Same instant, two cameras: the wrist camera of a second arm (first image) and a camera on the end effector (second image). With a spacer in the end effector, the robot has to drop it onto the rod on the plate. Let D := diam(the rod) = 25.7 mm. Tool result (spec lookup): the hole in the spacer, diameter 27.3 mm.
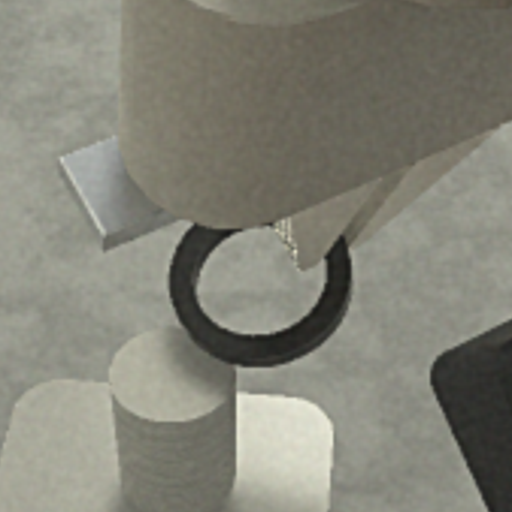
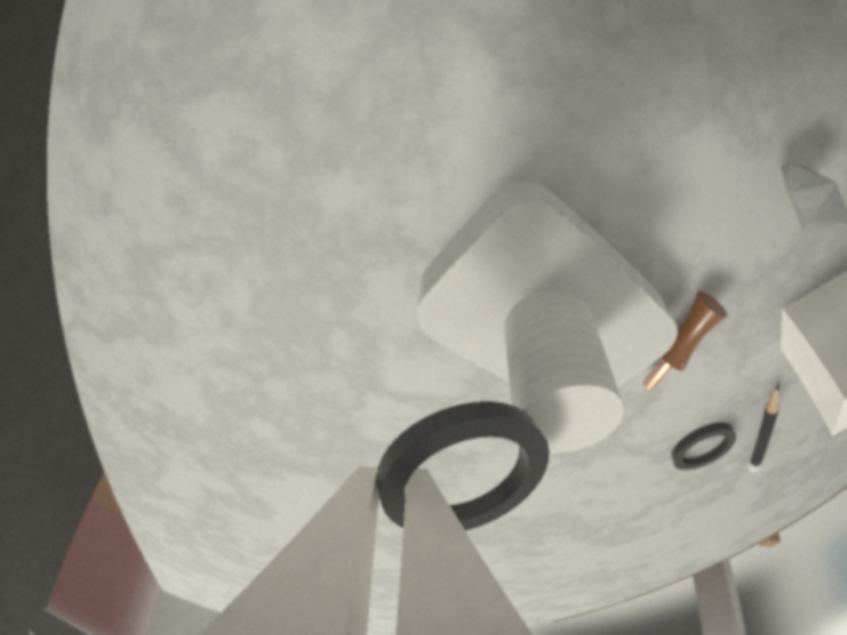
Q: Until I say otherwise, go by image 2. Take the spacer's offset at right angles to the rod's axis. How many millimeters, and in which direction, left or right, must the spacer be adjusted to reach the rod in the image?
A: 25.0 mm, right
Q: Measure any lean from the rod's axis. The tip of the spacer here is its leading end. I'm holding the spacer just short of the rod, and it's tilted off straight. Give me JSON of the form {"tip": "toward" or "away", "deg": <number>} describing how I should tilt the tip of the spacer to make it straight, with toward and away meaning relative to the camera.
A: {"tip": "toward", "deg": 8}
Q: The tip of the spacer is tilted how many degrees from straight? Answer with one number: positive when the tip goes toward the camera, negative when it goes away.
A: -8°
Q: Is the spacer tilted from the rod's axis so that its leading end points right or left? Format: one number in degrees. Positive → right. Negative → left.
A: -19
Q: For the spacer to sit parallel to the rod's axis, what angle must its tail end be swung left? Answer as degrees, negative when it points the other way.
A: 19
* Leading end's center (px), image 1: (262, 284)
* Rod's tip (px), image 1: (172, 373)
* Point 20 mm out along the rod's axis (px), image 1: (168, 305)
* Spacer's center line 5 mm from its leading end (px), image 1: (259, 274)
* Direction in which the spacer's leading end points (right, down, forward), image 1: [0.19, 0.39, 0.90]
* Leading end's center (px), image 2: (461, 466)
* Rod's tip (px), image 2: (569, 422)
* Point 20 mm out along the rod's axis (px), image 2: (583, 501)
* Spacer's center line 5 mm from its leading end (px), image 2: (468, 483)
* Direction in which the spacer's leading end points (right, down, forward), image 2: [-0.23, -0.45, 0.86]
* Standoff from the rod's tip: 8.4 mm
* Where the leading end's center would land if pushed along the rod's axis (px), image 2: (461, 435)
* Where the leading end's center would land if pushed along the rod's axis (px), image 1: (262, 312)
